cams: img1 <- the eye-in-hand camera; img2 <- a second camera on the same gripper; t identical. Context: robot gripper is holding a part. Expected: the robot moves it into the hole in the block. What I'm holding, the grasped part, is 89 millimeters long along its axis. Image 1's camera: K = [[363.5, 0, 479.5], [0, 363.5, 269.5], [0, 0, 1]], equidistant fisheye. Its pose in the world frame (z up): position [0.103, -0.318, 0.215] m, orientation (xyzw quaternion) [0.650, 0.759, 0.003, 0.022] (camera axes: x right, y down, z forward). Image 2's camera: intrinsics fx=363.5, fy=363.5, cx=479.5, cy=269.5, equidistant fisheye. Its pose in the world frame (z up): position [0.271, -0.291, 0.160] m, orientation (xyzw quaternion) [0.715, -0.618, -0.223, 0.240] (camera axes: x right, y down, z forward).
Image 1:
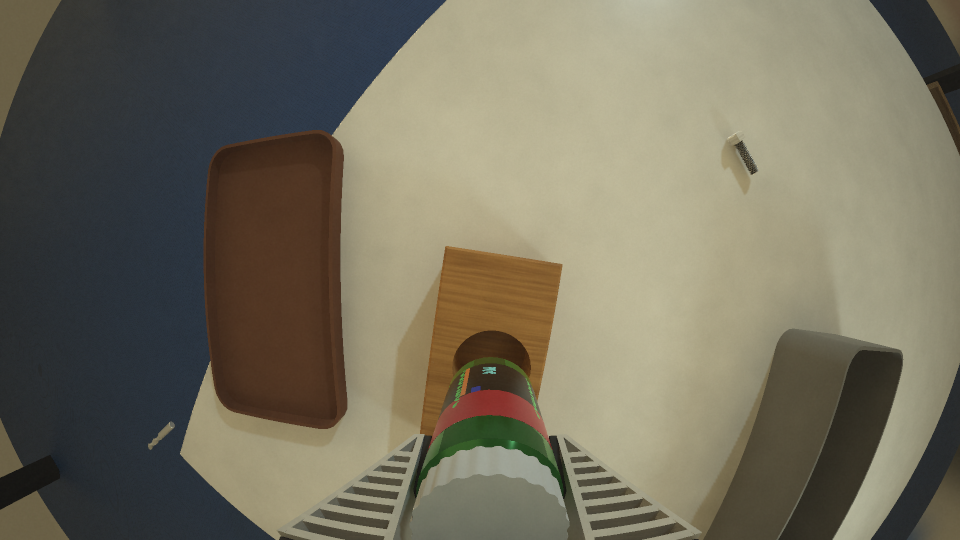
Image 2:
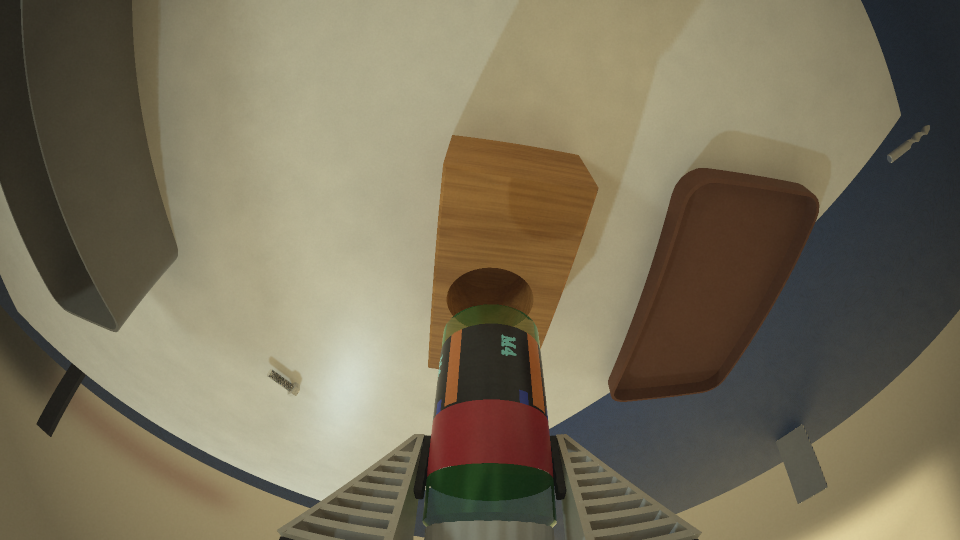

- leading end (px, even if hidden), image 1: (490, 396)
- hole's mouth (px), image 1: (491, 368)
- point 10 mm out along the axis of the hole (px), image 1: (491, 374)
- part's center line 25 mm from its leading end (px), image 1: (490, 419)
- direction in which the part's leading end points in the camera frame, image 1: [0.03, -0.03, 1.00]
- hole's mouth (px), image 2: (490, 302)
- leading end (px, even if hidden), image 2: (490, 334)
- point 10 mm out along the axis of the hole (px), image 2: (490, 317)
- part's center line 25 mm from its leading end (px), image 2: (490, 387)
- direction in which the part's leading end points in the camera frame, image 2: [0.02, -0.62, 0.79]
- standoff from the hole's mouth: 0.025 m
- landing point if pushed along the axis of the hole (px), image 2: (490, 293)
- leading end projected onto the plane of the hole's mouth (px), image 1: (490, 378)

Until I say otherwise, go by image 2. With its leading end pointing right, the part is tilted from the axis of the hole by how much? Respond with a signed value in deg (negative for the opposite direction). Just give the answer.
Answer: 0

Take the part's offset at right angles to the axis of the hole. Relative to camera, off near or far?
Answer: Near

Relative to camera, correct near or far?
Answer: Far
